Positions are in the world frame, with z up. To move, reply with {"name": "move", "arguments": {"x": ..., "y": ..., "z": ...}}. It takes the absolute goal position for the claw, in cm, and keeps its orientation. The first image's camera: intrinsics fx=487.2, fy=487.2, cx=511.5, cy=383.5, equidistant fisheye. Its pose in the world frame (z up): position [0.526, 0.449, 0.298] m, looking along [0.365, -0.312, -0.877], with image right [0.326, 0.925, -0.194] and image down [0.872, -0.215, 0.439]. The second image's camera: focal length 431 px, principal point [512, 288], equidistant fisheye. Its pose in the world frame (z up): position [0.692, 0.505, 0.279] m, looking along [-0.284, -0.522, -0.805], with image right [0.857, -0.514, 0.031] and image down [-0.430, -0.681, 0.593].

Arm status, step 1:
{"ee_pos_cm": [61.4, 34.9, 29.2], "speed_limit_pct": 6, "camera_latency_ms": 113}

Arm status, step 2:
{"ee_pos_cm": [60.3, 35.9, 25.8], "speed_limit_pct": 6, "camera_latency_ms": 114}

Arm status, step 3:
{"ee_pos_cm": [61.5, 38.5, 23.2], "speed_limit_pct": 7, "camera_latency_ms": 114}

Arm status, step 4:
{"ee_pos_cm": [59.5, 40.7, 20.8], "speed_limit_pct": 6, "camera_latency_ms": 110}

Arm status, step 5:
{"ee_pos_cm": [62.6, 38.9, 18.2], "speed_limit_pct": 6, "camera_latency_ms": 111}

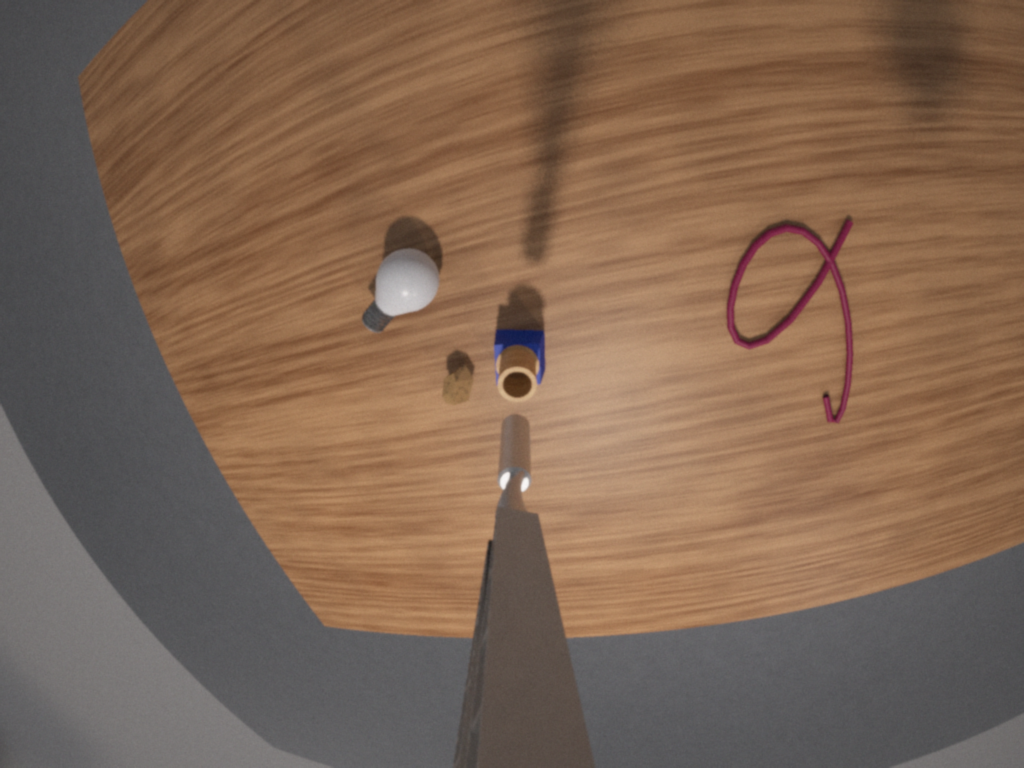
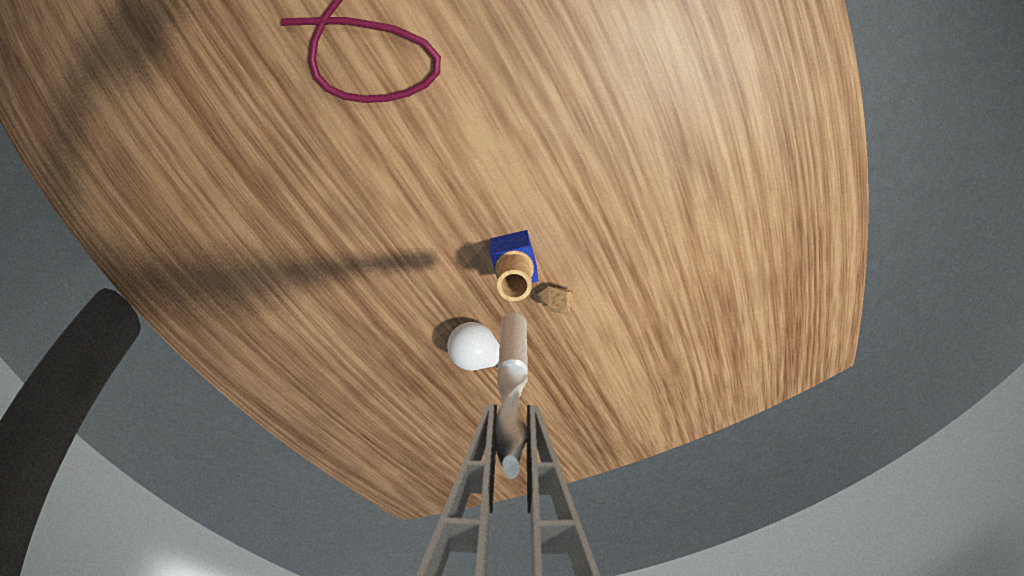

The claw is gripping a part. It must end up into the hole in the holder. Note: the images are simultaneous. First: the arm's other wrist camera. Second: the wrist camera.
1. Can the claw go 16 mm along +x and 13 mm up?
{"name": "move", "arguments": {"x": 64.2, "y": 38.9, "z": 19.5}}

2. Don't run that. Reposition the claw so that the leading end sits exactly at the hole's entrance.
{"name": "move", "arguments": {"x": 62.4, "y": 38.2, "z": 14.1}}

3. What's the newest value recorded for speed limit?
6%
